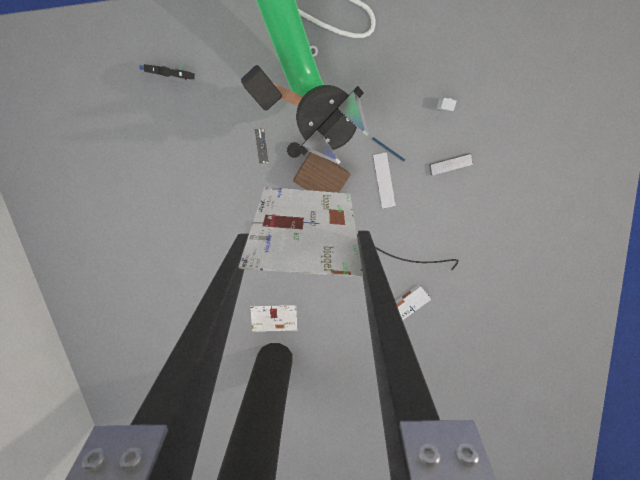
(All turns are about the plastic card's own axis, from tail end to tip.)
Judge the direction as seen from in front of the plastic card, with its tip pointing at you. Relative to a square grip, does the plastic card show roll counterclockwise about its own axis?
Yes
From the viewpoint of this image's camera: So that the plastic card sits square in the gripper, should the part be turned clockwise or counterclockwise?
Counterclockwise
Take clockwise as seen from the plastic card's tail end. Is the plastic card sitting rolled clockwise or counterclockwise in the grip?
Clockwise
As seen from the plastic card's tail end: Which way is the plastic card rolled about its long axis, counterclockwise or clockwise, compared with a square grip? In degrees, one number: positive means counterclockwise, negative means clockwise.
-6.6
